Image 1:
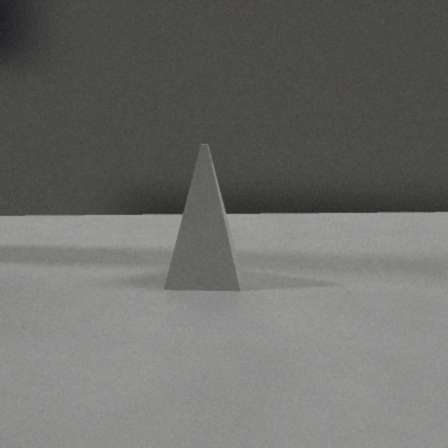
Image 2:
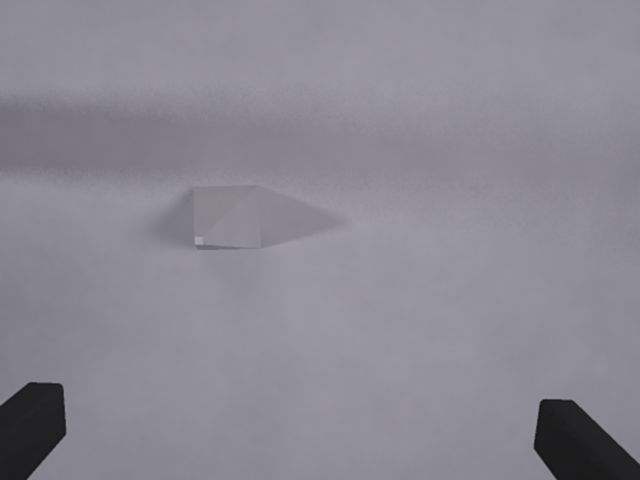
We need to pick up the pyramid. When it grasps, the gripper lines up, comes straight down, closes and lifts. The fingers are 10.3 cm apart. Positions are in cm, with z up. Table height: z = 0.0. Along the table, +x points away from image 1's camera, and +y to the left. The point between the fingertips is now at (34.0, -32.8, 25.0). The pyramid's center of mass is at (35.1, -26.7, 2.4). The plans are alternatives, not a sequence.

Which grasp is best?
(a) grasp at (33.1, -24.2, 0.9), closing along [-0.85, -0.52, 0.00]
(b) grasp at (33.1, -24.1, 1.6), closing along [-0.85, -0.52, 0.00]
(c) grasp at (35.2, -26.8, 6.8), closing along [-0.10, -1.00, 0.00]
(c)

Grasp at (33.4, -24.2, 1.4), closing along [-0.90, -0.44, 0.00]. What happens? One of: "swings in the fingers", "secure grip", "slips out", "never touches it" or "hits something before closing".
slips out

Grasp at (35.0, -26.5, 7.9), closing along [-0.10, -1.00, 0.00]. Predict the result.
It's held firmly, and lifts cleanly.

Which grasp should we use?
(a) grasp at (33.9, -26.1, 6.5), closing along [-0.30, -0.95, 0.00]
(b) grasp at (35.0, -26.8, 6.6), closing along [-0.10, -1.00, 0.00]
(b)

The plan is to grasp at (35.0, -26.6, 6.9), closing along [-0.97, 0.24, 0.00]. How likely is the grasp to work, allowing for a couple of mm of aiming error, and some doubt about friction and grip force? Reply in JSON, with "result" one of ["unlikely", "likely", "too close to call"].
{"result": "likely"}

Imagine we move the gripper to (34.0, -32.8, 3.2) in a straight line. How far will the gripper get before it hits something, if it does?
About 16.2 cm

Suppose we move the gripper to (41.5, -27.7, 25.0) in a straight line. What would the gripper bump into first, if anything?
Nothing
